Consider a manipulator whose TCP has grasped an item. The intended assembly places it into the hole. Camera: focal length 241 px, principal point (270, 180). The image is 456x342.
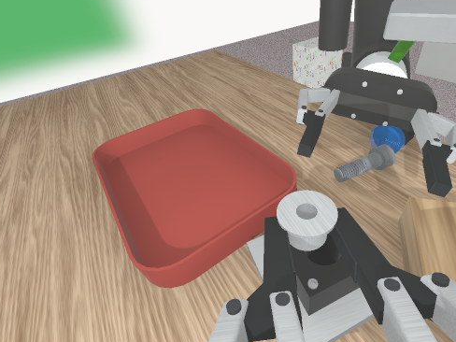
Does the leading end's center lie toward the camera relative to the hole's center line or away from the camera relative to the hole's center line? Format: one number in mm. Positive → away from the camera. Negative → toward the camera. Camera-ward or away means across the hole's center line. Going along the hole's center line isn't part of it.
-10
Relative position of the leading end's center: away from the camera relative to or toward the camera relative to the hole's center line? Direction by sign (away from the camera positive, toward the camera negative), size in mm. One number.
-10
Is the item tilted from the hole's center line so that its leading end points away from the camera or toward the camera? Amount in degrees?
toward, 1.2 deg
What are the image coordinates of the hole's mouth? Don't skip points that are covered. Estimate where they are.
(322, 248)
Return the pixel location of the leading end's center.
(306, 233)
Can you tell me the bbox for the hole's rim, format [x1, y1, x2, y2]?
[304, 233, 341, 265]
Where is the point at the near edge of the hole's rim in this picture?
(322, 265)
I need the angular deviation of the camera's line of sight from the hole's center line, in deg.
32.1 deg
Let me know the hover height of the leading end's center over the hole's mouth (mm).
30 mm
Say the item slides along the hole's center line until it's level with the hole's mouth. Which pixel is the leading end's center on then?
(305, 261)
